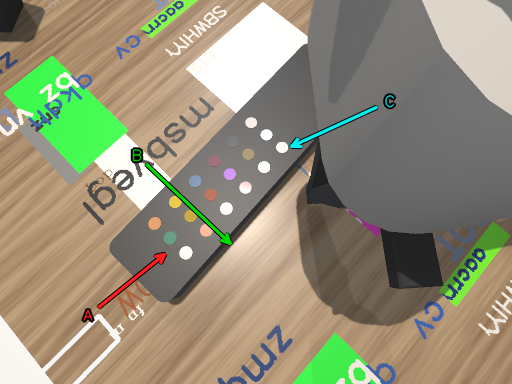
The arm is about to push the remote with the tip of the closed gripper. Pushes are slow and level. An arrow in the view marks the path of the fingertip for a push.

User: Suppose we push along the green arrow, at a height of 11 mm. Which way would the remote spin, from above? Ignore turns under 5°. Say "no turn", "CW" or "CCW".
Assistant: CCW
